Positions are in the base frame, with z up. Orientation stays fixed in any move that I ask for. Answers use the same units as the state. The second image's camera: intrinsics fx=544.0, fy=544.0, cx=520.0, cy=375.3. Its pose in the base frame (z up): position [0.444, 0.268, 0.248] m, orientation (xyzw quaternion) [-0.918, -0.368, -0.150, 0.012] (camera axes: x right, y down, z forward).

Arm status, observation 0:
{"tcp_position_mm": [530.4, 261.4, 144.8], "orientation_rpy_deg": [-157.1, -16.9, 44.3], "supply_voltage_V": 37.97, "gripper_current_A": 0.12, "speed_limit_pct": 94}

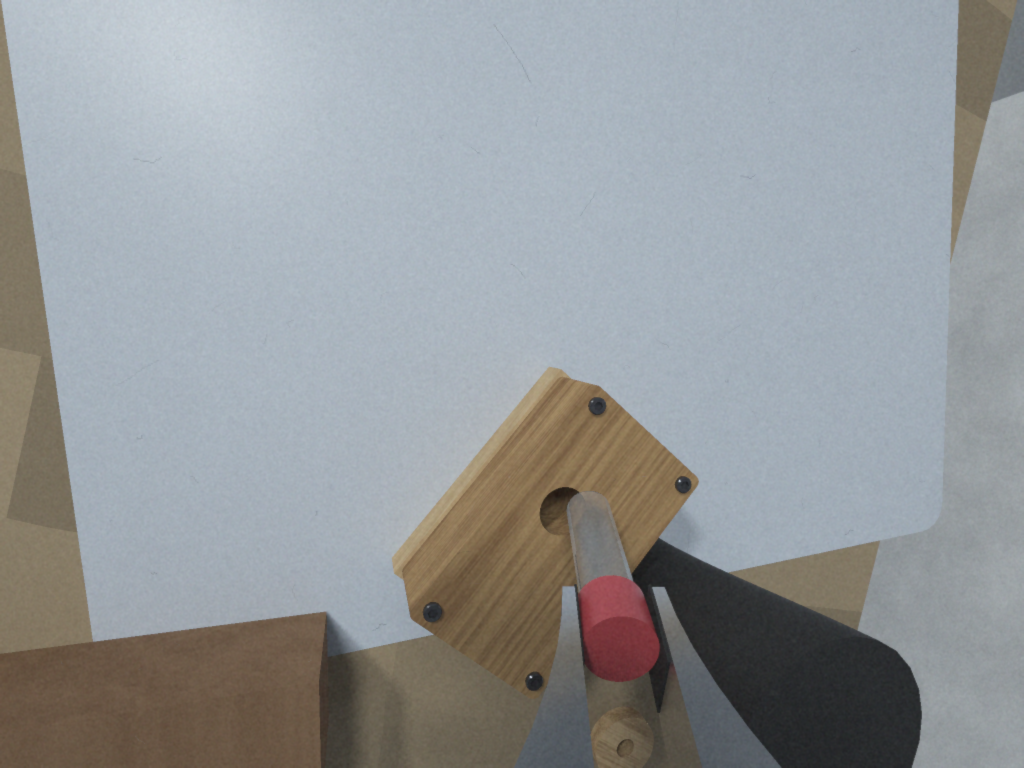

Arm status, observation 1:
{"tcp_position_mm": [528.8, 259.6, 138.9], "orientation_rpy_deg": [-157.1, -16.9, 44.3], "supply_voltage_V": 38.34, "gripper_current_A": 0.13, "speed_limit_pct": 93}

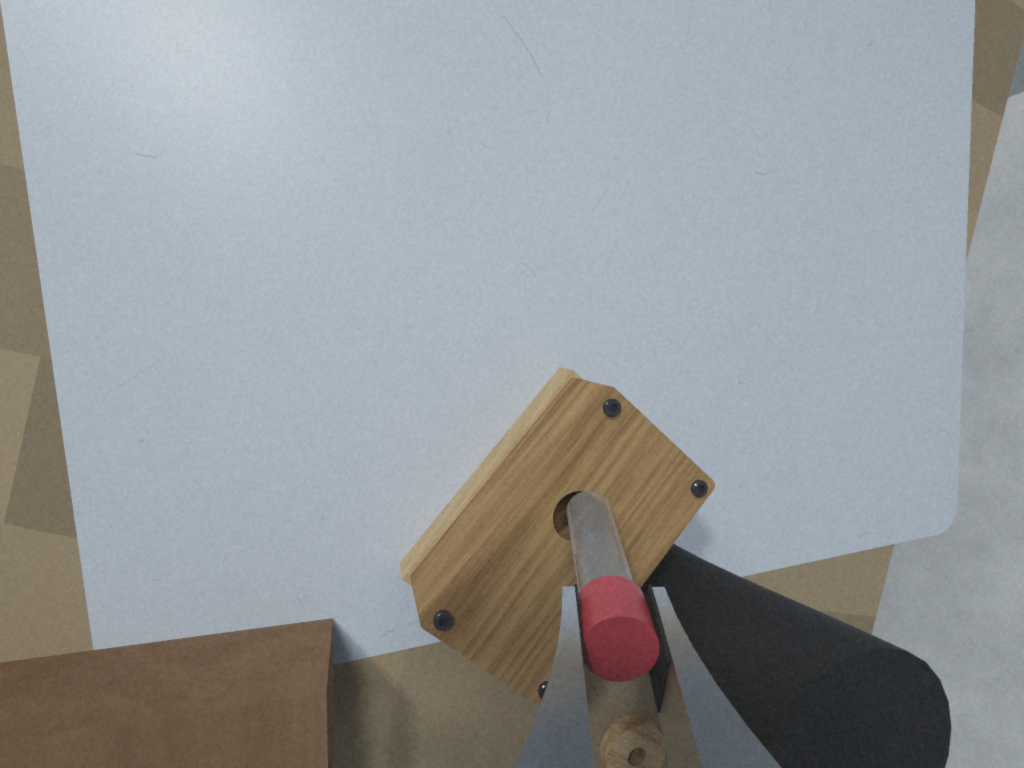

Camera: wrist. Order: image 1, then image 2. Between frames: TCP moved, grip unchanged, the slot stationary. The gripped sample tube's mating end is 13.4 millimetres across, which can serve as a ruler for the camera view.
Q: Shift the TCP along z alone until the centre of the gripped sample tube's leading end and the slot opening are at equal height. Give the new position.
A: [528.8, 259.6, 135.5]

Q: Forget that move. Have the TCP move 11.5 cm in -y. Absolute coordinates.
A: [528.8, 144.6, 138.9]

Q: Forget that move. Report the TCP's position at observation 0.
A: [530.4, 261.4, 144.8]
